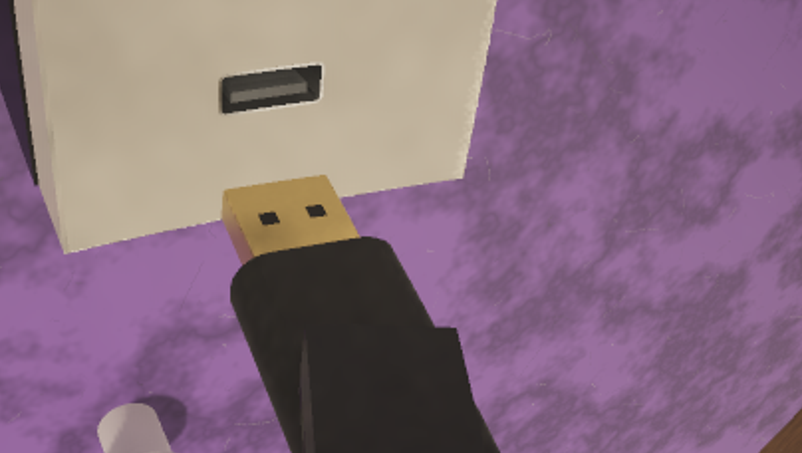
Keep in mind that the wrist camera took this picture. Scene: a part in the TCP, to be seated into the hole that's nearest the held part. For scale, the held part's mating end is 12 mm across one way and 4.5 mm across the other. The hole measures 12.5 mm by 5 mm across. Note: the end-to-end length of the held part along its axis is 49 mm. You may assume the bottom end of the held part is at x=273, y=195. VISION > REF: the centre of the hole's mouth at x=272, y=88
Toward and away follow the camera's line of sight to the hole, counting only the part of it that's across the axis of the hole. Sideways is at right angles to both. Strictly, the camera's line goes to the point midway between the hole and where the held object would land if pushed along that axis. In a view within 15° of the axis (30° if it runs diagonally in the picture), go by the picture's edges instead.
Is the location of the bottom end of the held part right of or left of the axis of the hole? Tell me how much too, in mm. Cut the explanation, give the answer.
7.4 mm left
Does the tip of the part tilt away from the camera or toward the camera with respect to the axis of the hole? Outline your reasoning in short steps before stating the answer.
If it were straight, the part would be seen about 40° from end-on
It's seen about 47° from end-on
Its back end leans 47 - 40 = 7° away from the camera, so its tip points toward the camera
Answer: toward
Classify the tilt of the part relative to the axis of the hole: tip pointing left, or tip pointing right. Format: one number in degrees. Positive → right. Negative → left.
+7
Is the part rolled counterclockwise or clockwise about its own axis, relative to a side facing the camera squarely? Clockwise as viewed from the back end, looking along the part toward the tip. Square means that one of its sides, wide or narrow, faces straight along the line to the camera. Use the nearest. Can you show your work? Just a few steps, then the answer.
Across its tip, its midline runs from x=221, y=203 to x=323, y=187
Square to the camera, that would run from x=224, y=218 to x=322, y=172
So it's rolled about 24° clockwise
Answer: clockwise
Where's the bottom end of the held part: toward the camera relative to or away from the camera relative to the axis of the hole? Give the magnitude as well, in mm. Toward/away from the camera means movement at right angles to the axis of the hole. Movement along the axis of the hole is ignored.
3.4 mm away
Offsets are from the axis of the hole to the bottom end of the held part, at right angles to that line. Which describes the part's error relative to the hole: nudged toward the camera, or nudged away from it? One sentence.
It's nudged away from the camera.
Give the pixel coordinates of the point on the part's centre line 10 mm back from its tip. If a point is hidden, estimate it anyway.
x=304, y=257
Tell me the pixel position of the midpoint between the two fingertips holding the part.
x=362, y=430
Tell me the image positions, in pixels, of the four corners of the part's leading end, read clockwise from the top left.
x=222, y=188, x=326, y=172, x=320, y=201, x=220, y=218
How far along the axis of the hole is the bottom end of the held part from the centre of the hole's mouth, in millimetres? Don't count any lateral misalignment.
11.9 mm
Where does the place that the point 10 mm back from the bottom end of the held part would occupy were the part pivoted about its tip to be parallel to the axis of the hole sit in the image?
x=309, y=246
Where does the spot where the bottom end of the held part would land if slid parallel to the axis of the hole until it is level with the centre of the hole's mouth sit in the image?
x=236, y=143
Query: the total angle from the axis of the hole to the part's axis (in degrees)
9
